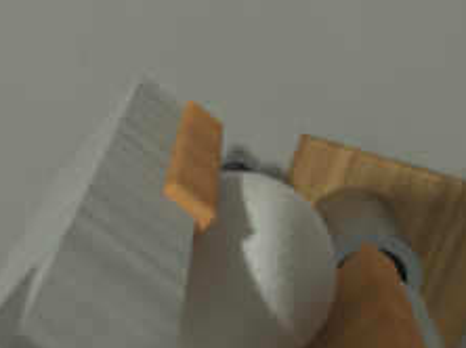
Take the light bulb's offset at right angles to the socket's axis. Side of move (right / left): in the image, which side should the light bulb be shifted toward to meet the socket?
Right
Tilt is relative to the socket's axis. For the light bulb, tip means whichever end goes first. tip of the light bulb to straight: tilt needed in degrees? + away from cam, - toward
-3°
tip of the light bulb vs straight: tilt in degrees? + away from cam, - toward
+3°
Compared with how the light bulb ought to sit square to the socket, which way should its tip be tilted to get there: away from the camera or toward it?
Toward it
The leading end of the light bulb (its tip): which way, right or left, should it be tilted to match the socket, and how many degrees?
Left, 2°
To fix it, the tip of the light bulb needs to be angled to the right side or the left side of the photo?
It needs to be angled to the left side.
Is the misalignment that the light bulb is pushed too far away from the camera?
No
